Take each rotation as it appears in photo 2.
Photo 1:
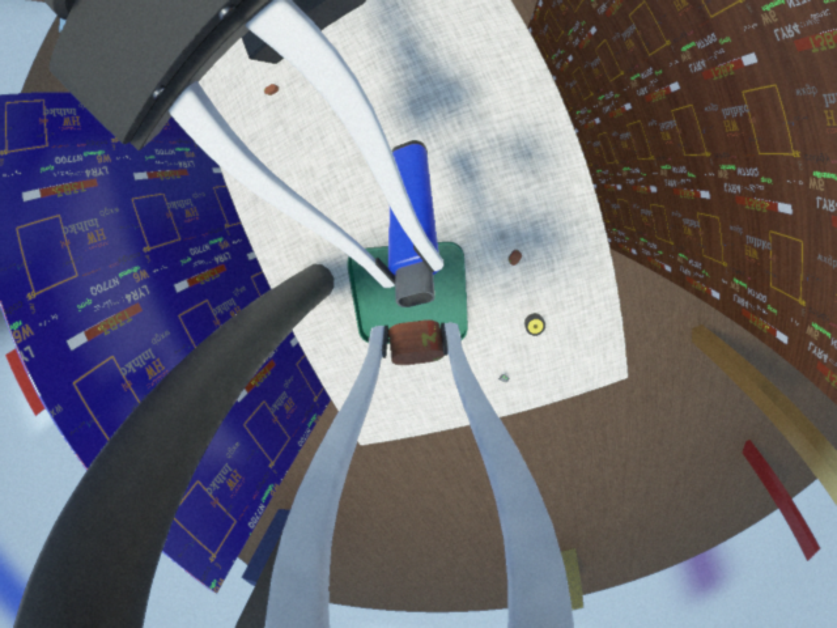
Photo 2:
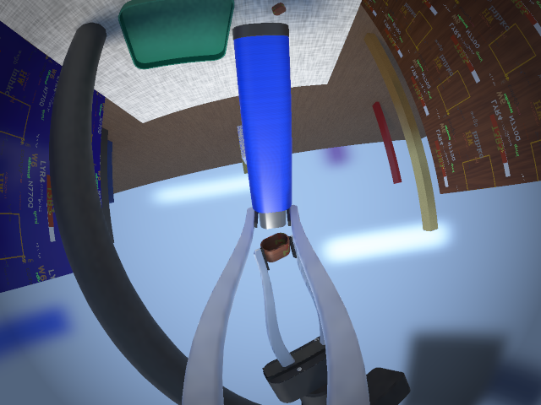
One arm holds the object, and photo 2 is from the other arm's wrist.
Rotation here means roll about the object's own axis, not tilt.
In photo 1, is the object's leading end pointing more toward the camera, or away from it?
away

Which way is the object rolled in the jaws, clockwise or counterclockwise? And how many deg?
0°
